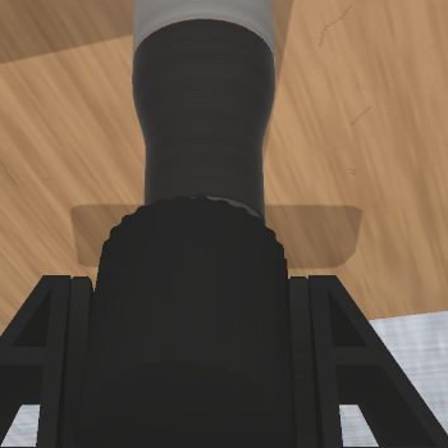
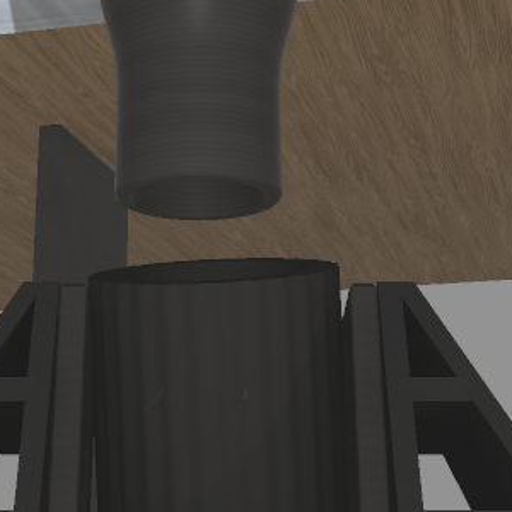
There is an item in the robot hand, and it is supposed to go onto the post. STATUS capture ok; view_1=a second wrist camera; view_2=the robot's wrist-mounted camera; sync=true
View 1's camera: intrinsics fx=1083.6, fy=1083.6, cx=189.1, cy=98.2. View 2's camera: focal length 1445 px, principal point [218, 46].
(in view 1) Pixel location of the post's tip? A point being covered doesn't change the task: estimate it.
[204, 227]

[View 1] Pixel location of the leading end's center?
[193, 267]

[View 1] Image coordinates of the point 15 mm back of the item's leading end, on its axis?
[187, 365]

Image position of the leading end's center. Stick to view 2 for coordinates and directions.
[213, 270]

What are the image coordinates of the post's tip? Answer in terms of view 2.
[198, 199]

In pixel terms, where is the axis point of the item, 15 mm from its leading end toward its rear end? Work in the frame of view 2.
[221, 442]

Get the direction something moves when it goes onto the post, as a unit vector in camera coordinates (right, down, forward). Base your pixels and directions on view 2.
[0.00, -0.93, 0.38]

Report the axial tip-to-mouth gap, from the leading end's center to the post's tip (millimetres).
6.1 mm

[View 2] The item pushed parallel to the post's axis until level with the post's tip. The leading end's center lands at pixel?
[213, 202]

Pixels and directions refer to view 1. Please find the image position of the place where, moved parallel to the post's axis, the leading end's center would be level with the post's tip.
[193, 222]

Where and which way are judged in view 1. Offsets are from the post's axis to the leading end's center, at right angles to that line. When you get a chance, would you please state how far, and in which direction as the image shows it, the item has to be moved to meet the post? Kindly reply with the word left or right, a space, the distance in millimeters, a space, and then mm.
right 1.3 mm

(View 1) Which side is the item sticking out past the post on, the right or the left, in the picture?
left

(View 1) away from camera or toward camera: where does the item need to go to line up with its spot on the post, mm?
away from camera, 1.2 mm

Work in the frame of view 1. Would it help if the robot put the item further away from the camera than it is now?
Yes

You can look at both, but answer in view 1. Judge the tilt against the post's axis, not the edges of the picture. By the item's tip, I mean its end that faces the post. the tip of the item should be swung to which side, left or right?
left

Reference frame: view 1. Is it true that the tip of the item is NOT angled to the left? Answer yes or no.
yes

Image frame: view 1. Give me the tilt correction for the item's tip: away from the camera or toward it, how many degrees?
Toward the camera, 19°

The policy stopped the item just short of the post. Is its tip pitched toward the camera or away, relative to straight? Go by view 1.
Its tip is pitched away from the camera.

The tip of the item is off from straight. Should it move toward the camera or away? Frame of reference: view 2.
away

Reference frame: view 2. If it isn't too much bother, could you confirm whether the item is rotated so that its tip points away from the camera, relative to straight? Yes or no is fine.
No

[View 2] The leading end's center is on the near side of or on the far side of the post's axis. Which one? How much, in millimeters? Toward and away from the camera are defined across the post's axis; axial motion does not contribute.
Far side, 1.1 mm

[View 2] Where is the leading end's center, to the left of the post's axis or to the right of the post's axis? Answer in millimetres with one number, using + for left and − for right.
-1.3
